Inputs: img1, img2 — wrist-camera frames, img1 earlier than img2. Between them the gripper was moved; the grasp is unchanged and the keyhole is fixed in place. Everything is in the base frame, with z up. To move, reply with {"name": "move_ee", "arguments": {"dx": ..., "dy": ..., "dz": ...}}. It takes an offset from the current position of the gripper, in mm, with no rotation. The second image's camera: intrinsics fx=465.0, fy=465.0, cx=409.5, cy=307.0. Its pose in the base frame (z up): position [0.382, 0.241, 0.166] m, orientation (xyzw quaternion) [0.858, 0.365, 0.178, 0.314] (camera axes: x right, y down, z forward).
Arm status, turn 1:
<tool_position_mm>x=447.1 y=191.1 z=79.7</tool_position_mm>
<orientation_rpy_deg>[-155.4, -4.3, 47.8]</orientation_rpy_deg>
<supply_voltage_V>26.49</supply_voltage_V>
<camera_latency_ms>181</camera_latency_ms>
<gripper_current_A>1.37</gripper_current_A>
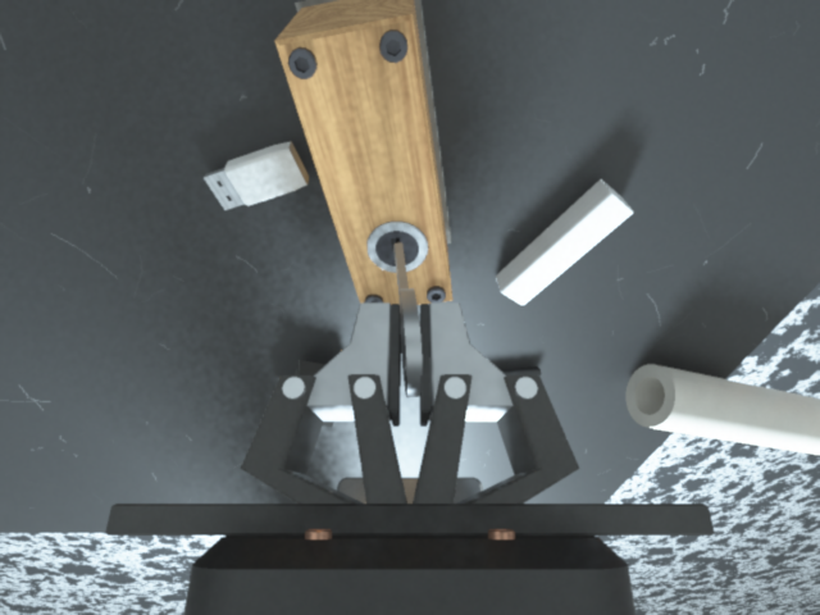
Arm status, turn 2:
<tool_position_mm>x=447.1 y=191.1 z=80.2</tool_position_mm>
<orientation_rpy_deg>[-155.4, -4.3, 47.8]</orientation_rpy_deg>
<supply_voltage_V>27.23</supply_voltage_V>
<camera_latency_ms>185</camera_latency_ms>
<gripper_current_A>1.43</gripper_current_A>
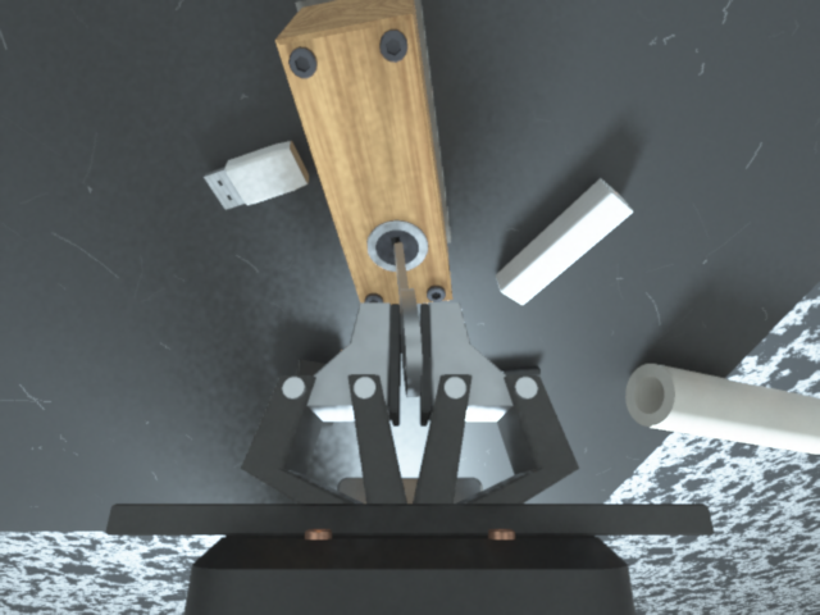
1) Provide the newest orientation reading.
[-155.4, -4.3, 47.8]

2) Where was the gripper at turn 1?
x=447.1 y=191.1 z=79.7

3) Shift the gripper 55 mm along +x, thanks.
{"name": "move_ee", "arguments": {"dx": 55.0, "dy": 0.0, "dz": 0.0}}

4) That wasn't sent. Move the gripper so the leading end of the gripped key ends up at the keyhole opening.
{"name": "move_ee", "arguments": {"dx": 3.6, "dy": -3.2, "dz": -7.2}}
